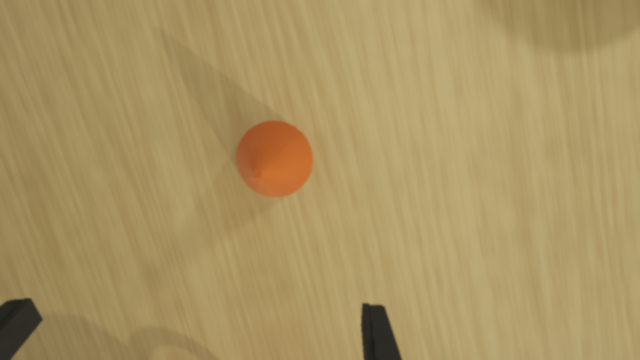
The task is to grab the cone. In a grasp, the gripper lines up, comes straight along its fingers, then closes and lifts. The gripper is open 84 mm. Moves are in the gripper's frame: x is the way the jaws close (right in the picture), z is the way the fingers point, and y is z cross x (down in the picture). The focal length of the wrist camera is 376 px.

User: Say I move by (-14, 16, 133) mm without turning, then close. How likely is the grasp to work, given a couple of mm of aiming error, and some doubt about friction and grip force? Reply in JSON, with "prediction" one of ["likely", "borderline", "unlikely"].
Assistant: {"prediction": "unlikely"}

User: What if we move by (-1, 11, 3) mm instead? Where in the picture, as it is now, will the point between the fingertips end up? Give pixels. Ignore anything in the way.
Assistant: (202, 330)

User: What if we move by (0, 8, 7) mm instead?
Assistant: (210, 311)

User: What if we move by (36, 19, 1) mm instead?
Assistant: (337, 356)

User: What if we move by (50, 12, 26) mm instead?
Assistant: (379, 275)

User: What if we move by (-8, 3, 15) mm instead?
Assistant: (187, 277)

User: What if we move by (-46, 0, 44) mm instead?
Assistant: (109, 210)

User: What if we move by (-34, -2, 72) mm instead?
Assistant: (170, 169)
